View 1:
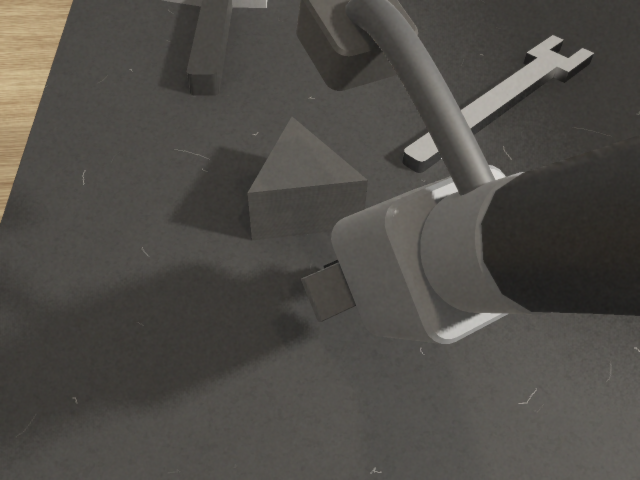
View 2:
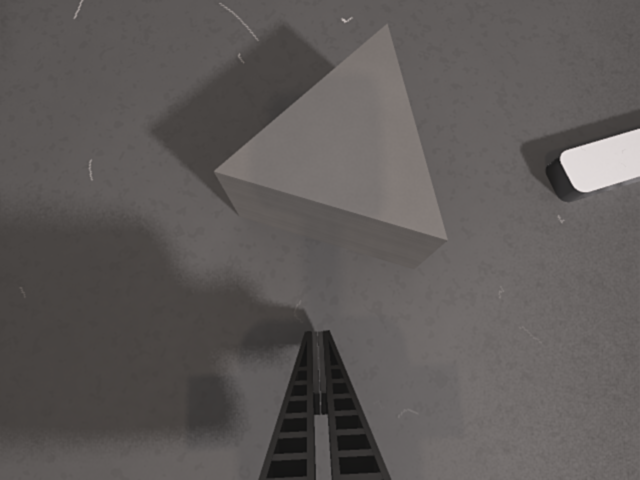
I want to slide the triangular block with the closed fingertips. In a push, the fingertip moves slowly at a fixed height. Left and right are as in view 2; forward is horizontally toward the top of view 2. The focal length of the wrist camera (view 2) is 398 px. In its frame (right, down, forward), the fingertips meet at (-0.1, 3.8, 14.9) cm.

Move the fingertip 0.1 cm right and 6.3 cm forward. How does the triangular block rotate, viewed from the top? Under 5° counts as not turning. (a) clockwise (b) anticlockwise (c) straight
a

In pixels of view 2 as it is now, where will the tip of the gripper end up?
(321, 186)

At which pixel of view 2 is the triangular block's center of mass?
(345, 168)

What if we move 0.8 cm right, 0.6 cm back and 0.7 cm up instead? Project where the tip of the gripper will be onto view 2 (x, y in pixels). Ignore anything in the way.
(341, 357)

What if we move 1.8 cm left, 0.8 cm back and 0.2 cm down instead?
(270, 364)

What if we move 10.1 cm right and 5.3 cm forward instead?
(563, 207)

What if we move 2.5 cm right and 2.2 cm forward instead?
(381, 282)
